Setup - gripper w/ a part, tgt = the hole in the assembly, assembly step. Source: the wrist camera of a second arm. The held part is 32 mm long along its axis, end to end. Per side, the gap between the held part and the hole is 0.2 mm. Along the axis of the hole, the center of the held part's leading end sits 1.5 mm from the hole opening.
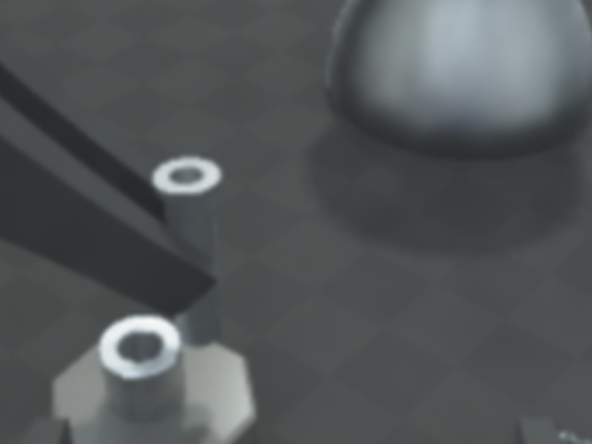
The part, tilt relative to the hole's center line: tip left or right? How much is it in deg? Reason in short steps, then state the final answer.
Tip at [198, 333]
30 mm back along its center line: [187, 185]
If it were straight, that would be at [186, 195]
The difference has a component of 2.4 px right
At about 6.32 px/mm, that's 2.4 / 6.32 = 0.4 mm
Its upper end leans asin(0.4 / 30) = 1° that way, so its tip points left
Answer: Left, 1°

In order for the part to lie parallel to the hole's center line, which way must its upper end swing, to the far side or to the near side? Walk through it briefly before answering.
If it were straight, the part would be seen about 47° from end-on
It's seen about 52° from end-on
Its upper end leans 52 - 47 = 5° to the far side, so its tip points to the near side
Answer: Near side

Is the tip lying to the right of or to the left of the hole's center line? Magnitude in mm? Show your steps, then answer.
Tip at [198, 333], hole at [139, 344]
Gap along the axis ≈ 1.5 mm
Pushed straight in, it lands at [199, 339]
Its miss has a component of 60.0 px right
Scale that way ≈ 5.72 px/mm
Offset = 60.0 / 5.72 = 10.5 mm
Answer: Right, 10.5 mm

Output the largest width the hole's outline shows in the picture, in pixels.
46 px

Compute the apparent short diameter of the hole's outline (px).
32 px

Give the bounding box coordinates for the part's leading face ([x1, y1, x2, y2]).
[176, 319, 221, 347]

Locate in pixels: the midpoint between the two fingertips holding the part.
[199, 268]

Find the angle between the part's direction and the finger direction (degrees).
46°

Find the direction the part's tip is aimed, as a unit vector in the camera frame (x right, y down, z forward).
[0.00, 0.79, 0.62]

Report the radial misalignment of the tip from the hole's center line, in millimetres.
10.5 mm
